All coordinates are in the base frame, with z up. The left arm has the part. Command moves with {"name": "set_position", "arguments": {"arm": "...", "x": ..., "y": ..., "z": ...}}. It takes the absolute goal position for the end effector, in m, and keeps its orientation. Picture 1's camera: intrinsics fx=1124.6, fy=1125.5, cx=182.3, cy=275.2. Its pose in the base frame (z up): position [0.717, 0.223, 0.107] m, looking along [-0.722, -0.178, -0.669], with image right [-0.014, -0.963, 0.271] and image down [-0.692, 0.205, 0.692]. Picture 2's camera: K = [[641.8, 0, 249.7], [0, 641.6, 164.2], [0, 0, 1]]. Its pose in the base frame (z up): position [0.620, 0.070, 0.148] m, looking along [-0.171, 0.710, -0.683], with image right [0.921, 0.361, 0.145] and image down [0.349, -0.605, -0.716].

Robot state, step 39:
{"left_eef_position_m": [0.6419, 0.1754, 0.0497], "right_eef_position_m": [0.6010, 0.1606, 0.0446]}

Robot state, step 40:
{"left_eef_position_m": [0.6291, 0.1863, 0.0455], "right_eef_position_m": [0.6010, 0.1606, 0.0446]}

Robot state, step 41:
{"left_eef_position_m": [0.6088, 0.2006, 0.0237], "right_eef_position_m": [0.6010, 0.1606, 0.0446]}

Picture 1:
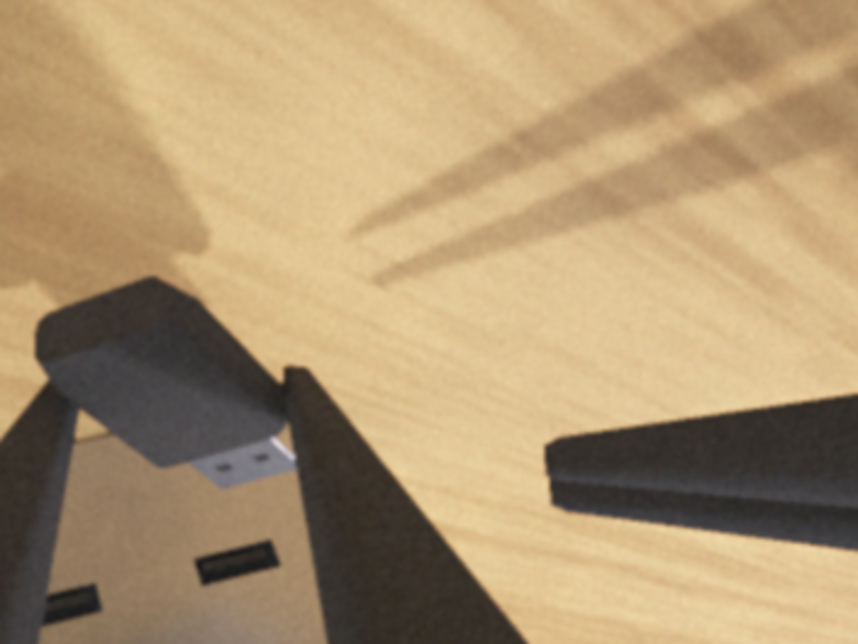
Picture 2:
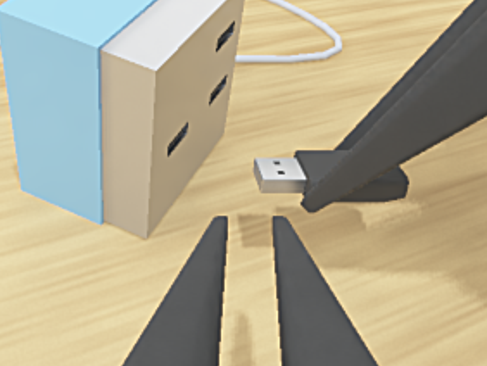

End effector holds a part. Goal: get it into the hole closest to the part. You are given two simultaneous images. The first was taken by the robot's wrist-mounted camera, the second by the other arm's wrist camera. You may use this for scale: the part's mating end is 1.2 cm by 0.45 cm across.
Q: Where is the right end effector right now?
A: [0.6010, 0.1606, 0.0446]
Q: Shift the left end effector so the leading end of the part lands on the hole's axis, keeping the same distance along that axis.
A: {"name": "set_position", "arguments": {"arm": "left", "x": 0.6088, "y": 0.2026, "z": 0.0233}}
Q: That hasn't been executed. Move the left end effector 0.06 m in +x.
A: {"name": "set_position", "arguments": {"arm": "left", "x": 0.6688, "y": 0.2006, "z": 0.0237}}
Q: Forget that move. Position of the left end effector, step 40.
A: [0.6291, 0.1863, 0.0455]
